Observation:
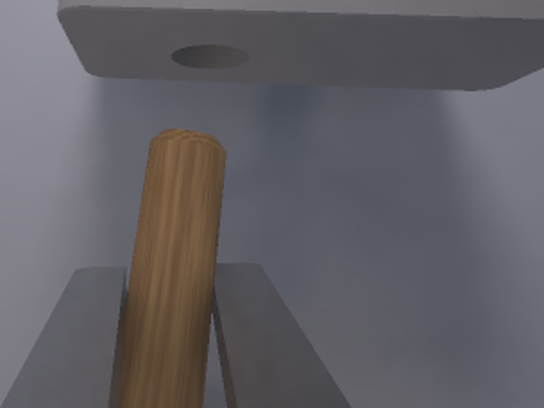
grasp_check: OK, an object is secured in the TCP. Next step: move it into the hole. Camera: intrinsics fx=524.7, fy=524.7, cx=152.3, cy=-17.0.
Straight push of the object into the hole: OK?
Not yet. Swing the object's tail end 6 degrees to the right, pivoting on its tip. Move the object 2.9 mm to the right and 3.4 mm away from the viewer. Then guide it straight in.
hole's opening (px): (210, 57)
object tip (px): (189, 134)
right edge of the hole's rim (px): (249, 58)
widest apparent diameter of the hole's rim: 79 px
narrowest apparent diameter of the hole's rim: 24 px
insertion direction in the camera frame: [0.05, -0.90, 0.43]
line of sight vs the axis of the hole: 72 degrees
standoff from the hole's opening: 12.3 mm
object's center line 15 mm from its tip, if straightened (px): (187, 254)
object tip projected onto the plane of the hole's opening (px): (190, 50)
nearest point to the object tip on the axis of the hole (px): (210, 139)
